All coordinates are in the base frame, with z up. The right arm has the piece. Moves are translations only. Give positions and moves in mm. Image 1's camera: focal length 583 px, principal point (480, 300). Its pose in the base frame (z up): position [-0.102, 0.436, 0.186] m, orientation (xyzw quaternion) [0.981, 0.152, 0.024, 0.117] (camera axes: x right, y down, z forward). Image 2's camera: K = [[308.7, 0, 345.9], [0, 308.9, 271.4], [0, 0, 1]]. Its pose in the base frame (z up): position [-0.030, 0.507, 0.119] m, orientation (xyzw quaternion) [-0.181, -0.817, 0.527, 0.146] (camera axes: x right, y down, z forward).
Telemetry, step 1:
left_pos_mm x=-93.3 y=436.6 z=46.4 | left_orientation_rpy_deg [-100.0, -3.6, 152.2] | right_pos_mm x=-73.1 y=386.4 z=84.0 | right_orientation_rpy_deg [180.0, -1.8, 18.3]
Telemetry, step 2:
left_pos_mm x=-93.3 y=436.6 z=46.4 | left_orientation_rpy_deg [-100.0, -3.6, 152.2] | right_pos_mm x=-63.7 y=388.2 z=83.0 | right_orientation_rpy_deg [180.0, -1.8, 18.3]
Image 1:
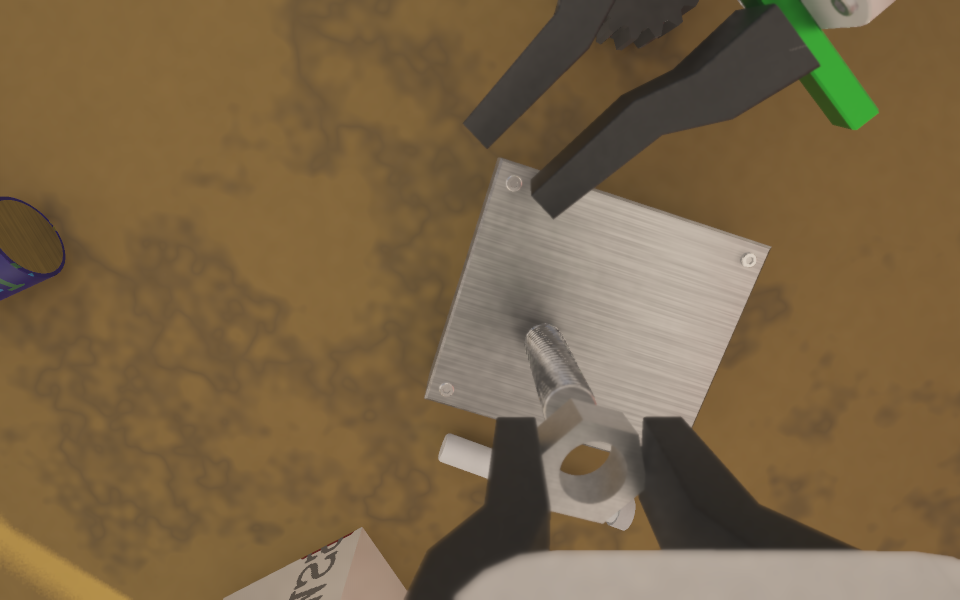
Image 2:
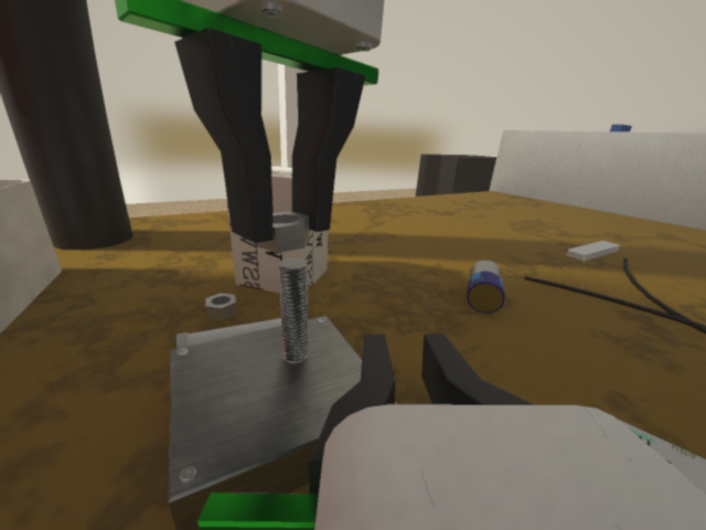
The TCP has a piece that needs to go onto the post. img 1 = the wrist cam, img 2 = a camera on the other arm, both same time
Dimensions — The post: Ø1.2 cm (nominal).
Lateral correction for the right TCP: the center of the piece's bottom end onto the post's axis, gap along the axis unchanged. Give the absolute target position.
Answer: x=-65.9 y=392.2 z=83.0
